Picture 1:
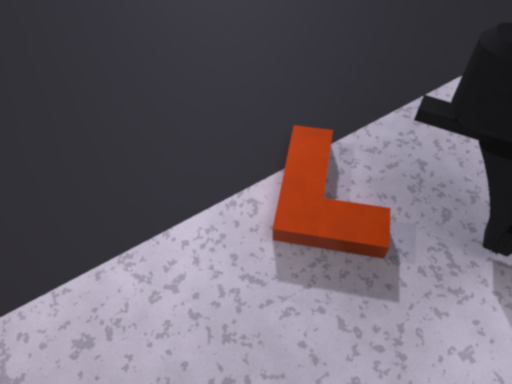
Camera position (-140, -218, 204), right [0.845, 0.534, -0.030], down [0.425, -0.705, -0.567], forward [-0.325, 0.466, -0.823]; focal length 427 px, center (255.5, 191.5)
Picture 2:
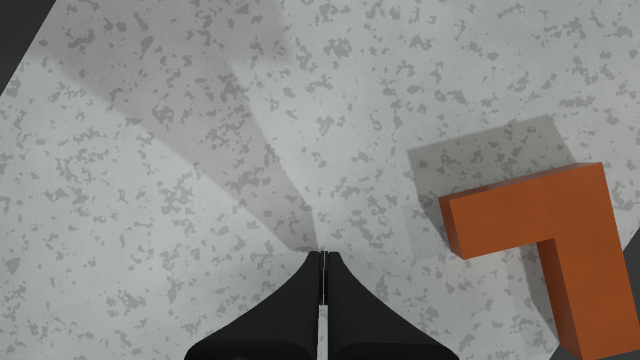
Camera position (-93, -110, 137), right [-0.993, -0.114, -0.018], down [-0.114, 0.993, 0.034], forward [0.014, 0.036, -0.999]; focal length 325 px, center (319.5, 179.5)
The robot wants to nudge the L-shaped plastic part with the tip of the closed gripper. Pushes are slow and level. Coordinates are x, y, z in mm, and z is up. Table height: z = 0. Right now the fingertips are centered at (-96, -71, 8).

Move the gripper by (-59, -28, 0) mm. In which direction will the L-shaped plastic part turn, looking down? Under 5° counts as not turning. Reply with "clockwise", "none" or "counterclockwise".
clockwise

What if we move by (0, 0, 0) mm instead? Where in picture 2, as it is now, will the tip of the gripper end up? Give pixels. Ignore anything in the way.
(323, 267)
